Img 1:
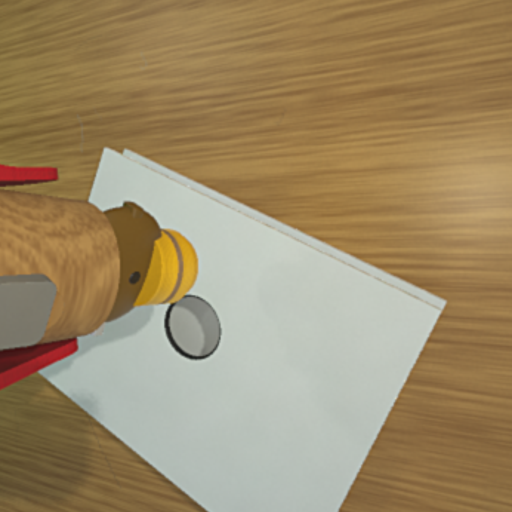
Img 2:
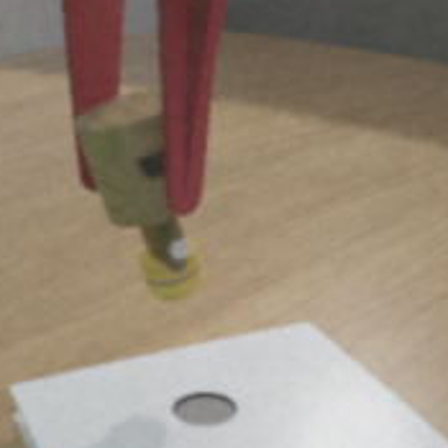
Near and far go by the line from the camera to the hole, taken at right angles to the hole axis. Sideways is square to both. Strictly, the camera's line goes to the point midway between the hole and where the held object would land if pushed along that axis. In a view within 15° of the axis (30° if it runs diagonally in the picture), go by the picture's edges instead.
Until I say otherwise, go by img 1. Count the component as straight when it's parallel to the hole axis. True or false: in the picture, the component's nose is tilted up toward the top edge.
False
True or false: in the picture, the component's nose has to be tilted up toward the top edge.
True
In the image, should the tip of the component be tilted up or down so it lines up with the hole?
up
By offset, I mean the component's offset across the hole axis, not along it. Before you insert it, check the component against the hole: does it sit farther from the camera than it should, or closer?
Closer
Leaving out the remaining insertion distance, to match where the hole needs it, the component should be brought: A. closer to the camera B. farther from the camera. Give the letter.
B
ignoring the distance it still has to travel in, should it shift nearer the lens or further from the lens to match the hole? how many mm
further from the lens, 20 mm
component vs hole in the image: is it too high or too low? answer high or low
high
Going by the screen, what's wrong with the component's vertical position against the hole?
It's high
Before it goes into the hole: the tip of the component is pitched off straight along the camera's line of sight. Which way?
Toward the lens
